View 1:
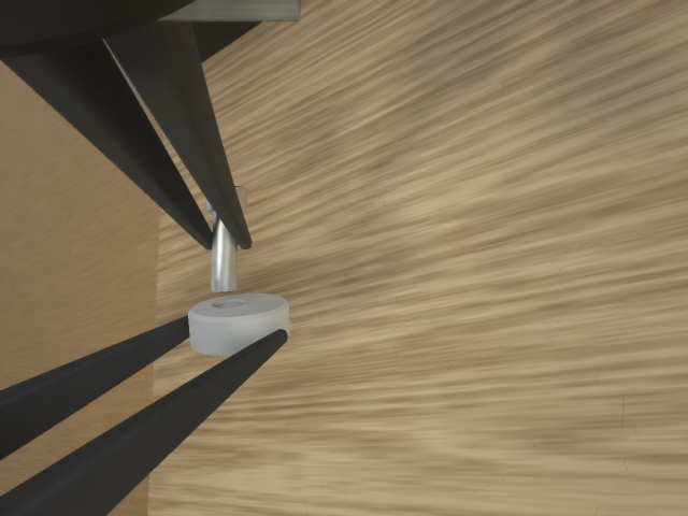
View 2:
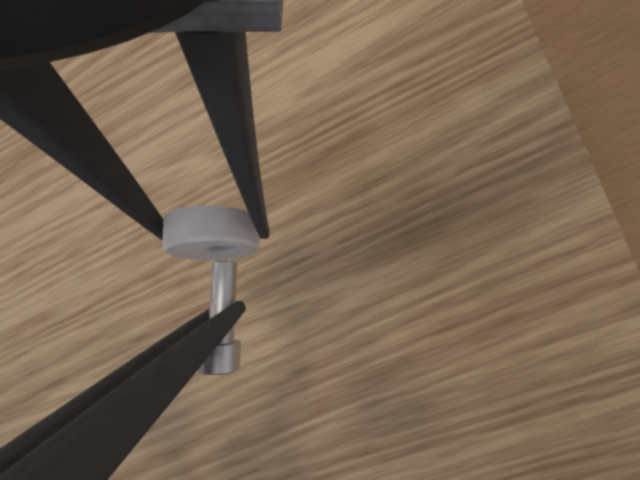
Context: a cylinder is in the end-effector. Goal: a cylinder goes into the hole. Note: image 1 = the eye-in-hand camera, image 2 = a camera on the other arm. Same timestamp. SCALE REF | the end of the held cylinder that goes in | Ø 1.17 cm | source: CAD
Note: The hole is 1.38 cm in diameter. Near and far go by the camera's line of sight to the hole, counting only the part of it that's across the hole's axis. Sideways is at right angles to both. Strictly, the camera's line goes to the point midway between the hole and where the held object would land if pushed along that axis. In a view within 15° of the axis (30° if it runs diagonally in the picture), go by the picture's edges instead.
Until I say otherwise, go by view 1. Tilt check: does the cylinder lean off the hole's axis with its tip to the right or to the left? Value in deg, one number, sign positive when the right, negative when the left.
-5.3

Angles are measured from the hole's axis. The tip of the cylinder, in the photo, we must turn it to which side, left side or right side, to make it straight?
right
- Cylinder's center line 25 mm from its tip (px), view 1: [225, 238]
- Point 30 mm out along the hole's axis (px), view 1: [225, 241]
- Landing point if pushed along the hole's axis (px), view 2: [225, 248]
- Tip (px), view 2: [225, 261]
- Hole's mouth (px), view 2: [222, 249]
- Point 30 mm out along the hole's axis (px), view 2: [222, 311]
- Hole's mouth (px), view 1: [229, 303]
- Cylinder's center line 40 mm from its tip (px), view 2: [220, 348]
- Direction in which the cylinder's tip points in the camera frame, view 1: [-0.09, 0.99, 0.12]
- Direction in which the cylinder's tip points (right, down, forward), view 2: [-0.01, -0.98, 0.19]

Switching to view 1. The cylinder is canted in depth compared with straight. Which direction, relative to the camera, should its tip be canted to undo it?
Toward the camera

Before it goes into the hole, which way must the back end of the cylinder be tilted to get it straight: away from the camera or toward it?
The back end must be tilted 2.2° away from the camera.
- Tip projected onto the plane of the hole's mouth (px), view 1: [224, 303]
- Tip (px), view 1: [223, 290]

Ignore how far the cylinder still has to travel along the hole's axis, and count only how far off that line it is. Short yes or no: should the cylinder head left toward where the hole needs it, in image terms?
No
